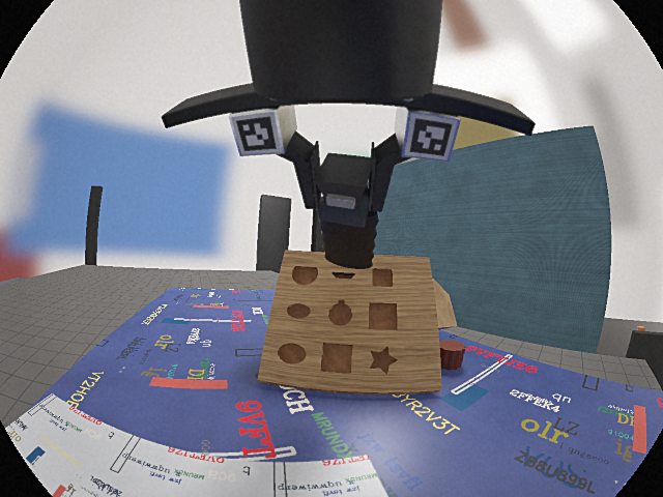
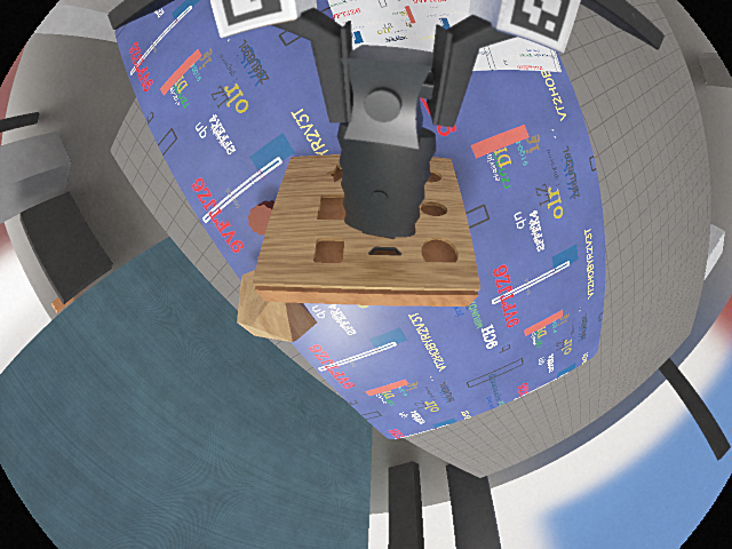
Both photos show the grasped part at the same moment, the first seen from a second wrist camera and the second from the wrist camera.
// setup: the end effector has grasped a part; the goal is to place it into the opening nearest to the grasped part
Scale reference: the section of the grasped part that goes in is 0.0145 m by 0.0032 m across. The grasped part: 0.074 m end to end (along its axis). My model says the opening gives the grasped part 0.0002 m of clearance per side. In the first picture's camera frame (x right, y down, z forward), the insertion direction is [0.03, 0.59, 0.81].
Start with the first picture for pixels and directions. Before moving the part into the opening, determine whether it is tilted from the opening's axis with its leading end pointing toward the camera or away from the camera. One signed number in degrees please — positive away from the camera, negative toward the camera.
2.1
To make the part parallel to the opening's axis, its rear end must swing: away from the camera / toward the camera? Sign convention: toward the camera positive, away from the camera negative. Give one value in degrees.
-2.1
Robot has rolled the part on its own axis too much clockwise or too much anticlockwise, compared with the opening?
clockwise
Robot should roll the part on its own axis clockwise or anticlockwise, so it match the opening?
anticlockwise
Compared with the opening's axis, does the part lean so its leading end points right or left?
right
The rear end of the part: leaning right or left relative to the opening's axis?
left
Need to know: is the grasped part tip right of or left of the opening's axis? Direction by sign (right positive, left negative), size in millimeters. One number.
3.2
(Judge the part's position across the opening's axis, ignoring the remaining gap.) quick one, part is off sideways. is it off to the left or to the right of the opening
to the right
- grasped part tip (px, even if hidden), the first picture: (348,264)
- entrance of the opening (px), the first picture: (343,275)
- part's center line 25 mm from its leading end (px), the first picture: (347,241)
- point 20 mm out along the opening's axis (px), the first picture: (343,259)
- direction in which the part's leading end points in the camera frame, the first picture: [0.07, 0.56, 0.83]
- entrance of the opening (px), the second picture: (385,251)
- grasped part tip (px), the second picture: (378,233)
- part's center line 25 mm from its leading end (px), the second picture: (382,191)
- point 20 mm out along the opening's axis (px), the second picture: (386,225)
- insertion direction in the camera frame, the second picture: [0.01, 0.45, 0.89]
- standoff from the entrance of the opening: 14.0 mm
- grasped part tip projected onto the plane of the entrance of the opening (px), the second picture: (378,250)
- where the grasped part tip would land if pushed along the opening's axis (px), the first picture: (348,275)
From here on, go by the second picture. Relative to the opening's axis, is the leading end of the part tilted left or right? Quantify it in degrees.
left, 1.5 degrees
